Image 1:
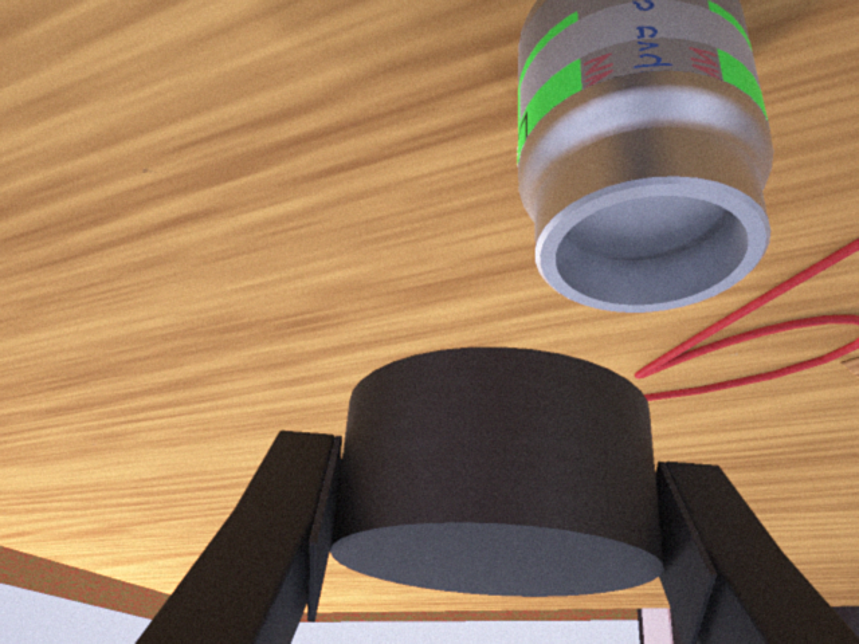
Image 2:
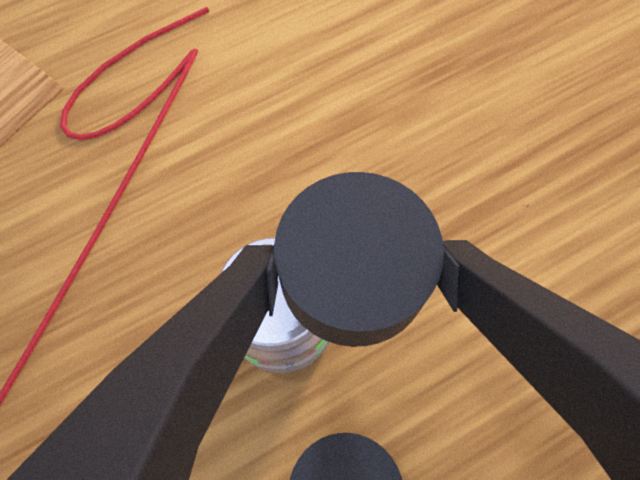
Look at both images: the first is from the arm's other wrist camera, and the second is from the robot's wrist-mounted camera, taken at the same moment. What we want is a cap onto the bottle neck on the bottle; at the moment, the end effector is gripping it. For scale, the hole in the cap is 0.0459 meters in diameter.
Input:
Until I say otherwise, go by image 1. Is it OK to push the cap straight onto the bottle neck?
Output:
No. Shift the cap 28 mm right and 13 mm away from the camera. Then slide it straight on.
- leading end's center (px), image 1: (496, 415)
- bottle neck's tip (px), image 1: (648, 256)
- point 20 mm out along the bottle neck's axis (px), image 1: (658, 343)
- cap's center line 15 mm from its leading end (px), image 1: (494, 503)
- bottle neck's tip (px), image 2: (271, 289)
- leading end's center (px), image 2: (354, 272)
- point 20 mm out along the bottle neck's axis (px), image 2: (266, 275)
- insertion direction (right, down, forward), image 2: [0.01, 0.34, 0.94]
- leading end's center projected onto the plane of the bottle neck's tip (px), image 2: (348, 301)
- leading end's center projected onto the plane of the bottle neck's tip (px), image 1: (500, 225)
